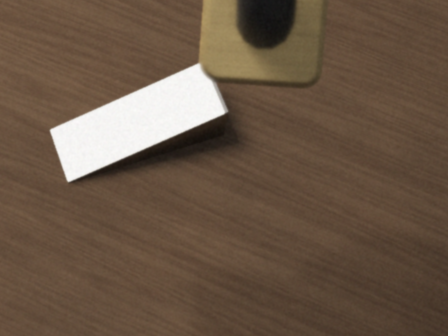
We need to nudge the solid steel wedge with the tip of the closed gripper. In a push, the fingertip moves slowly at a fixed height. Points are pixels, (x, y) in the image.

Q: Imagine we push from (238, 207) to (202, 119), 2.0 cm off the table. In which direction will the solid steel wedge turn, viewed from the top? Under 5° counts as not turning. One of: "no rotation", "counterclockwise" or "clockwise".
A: counterclockwise
